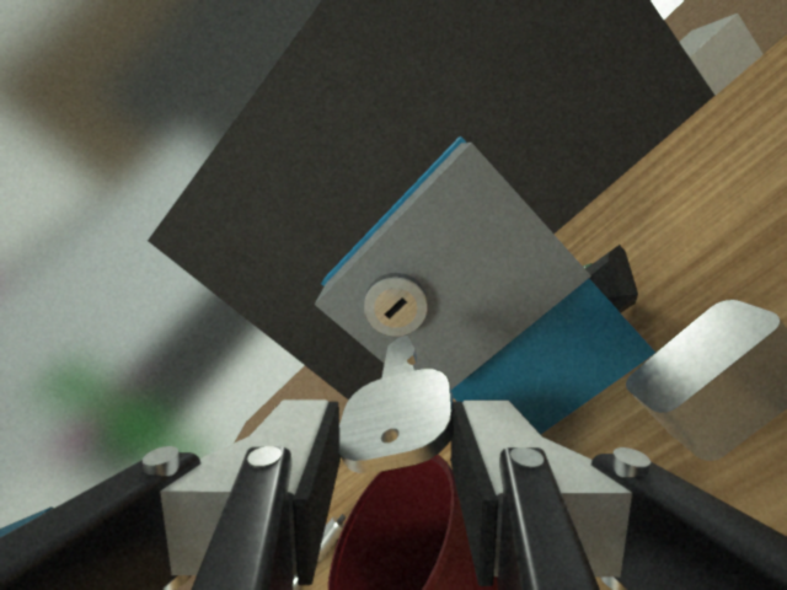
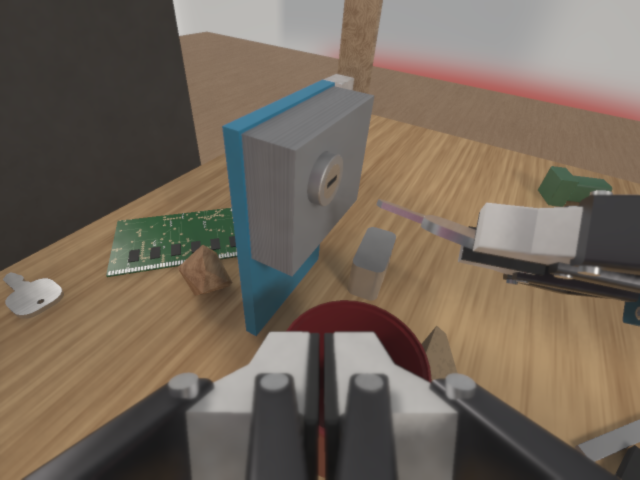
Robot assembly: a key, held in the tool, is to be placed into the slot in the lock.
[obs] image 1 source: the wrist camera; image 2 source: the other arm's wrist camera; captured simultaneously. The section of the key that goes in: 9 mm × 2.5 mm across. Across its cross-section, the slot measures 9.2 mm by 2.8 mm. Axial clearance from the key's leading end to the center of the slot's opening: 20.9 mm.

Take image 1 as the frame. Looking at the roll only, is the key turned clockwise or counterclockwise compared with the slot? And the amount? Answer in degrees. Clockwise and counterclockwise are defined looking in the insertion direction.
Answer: 26 deg clockwise
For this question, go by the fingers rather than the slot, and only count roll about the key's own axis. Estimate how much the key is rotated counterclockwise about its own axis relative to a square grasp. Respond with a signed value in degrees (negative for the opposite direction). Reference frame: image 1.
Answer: 20
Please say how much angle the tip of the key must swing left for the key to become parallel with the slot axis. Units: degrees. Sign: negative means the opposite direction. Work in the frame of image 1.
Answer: 3
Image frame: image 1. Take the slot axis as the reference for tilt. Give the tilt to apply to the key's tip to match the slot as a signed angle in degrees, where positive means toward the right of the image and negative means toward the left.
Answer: -3°
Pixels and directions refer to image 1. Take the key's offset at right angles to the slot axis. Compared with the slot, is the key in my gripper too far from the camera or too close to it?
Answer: It's too far from the camera.
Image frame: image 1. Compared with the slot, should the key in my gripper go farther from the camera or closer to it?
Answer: It should go closer to the camera.
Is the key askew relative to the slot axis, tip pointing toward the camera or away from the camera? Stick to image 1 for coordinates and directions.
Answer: toward
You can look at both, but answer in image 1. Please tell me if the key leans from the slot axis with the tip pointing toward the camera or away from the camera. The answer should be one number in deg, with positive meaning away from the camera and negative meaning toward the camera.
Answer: -3
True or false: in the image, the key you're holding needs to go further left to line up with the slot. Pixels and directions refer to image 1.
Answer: True
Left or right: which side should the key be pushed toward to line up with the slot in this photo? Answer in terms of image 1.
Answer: left
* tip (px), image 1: (404, 339)
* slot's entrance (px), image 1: (395, 308)
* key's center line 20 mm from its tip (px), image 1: (399, 381)
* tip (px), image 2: (378, 202)
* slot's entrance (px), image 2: (332, 181)
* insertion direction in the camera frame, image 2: [-0.88, -0.35, 0.32]
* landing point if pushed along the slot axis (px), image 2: (332, 186)
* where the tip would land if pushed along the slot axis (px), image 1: (404, 311)
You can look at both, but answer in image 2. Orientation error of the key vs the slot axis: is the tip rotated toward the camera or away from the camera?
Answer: away
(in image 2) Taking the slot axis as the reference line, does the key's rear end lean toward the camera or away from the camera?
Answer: toward
